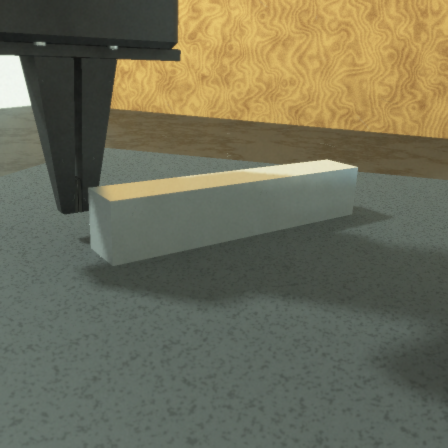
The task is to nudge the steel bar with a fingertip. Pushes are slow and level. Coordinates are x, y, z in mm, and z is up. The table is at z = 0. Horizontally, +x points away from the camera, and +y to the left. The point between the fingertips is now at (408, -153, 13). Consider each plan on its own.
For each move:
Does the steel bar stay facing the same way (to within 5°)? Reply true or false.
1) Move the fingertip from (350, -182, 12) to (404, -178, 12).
false
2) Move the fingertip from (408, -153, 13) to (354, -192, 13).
false
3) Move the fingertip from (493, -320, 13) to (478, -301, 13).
true
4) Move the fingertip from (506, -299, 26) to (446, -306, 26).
false
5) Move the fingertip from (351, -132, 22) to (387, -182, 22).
true
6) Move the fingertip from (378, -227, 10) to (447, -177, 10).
false
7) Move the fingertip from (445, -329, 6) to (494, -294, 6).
false
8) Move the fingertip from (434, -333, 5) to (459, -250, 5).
false
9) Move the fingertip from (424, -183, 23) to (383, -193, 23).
false
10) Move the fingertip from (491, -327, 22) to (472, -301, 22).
true
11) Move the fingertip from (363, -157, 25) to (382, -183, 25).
true
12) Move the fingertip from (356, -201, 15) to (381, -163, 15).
false
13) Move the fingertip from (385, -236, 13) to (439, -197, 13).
false
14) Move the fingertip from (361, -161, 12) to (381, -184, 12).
true
